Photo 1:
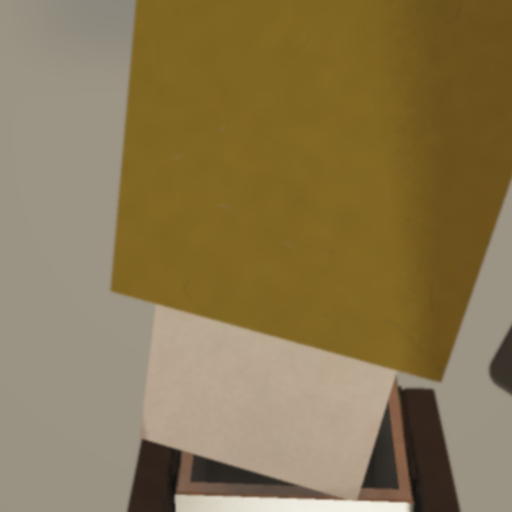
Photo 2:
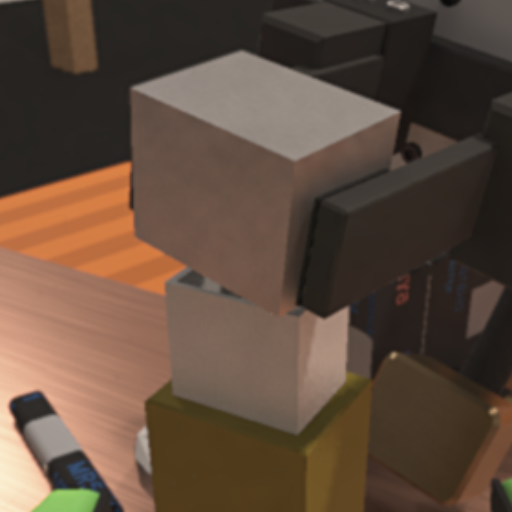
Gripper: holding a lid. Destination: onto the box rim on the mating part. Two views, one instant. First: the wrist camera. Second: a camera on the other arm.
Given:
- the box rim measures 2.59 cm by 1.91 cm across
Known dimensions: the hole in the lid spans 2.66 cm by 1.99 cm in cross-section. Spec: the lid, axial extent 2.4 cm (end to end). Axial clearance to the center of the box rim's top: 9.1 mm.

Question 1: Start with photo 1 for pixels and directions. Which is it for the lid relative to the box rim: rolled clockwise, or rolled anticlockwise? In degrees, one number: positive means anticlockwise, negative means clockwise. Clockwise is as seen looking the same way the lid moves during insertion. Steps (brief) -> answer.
Across its leading end, its midline runs from [185, 419] to [404, 427]
Matched to the box rim, that would run from [189, 403] to [404, 444]
So it's rolled about 11° clockwise
=> -11
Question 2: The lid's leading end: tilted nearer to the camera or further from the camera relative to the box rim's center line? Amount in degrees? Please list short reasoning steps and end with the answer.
Leading end at [294, 423]
10 mm back along its center line: [292, 471]
If it were straight, that would be at [282, 472]
The difference has a component of 3.2 px further from the camera
At about 5.66 px/mm, that's 3.2 / 5.66 = 0.6 mm
Its tail end leans asin(0.6 / 10) = 3° that way, so its leading end points nearer to the camera
=> 3 deg nearer
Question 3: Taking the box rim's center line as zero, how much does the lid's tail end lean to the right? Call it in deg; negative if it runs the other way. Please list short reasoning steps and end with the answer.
Leading end at [294, 423]
10 mm back along its center line: [292, 471]
If it were straight, that would be at [282, 472]
The difference has a component of 9.3 px to the right
At about 7.05 px/mm, that's 9.3 / 7.05 = 1.3 mm
Its tail end leans asin(1.3 / 10) = 7° that way, so its leading end points to the left
=> +7
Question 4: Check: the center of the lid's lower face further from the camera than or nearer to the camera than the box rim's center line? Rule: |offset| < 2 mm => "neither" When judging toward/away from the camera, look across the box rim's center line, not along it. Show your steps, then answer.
Photo 1: leading end at [294, 423], box rim at [264, 409]
Photo 2: leading end at [253, 248], box rim at [258, 276]
Let g be the gap along the axis, d the offset away from photo 1's camera, and s the offset to the right in photo 1
s ≈ 4.2 mm
In photo 1 it looks 0.9 mm out along the axis: 0.7 g - 0.72 d + 0.02 s = 0.9
In photo 2 it looks 4.3 mm out along the axis: 0.9 g - 0.37 d - 0.24 s = 4.3
Solving: g = 9.0 mm, d = 7.7 mm
=> Further
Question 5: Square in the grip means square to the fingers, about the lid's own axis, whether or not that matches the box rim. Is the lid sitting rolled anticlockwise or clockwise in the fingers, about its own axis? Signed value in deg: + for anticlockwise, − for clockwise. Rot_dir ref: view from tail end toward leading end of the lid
0
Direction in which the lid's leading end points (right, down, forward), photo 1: [0.01, -0.86, -0.51]
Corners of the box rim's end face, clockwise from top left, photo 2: [164, 282], [223, 241], [350, 270], [299, 317]
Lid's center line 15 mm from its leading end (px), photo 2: [260, 161]
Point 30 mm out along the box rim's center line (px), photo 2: [255, 99]
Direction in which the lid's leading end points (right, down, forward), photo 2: [-0.06, 0.77, 0.63]
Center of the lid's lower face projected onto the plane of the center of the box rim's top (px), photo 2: [254, 300]
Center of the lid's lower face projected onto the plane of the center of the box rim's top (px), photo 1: [306, 374]
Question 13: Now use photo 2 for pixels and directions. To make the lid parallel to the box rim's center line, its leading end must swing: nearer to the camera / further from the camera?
Nearer
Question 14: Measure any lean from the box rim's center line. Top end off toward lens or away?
toward
